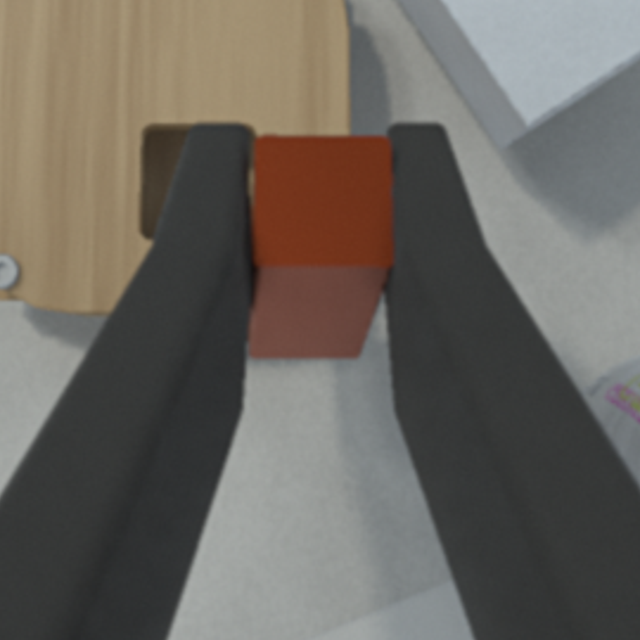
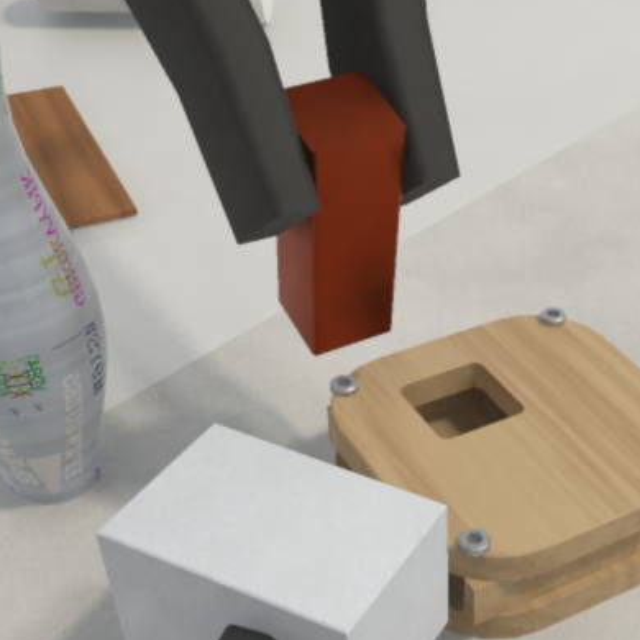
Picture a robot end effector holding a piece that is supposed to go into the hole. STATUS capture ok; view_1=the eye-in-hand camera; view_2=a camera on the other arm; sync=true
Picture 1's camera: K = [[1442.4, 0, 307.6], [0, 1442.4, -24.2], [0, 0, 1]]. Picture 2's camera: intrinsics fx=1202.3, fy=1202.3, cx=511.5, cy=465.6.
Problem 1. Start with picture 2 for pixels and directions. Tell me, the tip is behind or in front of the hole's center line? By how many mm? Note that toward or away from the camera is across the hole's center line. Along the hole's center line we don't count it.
8.6 mm behind
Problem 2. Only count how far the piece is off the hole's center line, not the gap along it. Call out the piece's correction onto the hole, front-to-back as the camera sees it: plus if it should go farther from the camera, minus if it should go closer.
-8.6 mm
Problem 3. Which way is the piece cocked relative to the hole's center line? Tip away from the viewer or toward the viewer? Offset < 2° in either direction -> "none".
away
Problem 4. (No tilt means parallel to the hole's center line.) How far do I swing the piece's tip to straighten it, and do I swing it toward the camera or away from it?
13°, toward the camera
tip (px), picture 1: (304, 303)
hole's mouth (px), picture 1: (198, 181)
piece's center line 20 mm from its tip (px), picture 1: (313, 257)
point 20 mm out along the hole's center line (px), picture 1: (190, 163)
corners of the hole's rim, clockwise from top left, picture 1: (141, 123), (257, 123), (256, 240), (137, 240)
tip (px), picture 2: (334, 314)
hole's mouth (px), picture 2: (461, 399)
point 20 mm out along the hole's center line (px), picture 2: (462, 298)
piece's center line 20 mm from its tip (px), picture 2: (336, 222)
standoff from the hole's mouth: 11.8 mm
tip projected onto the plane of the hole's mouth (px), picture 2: (339, 372)
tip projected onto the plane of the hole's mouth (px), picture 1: (302, 305)
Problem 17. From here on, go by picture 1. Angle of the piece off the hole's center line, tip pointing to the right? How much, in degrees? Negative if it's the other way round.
-1
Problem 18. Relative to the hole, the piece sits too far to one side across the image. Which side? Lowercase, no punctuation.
right
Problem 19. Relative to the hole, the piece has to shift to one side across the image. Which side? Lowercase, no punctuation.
left
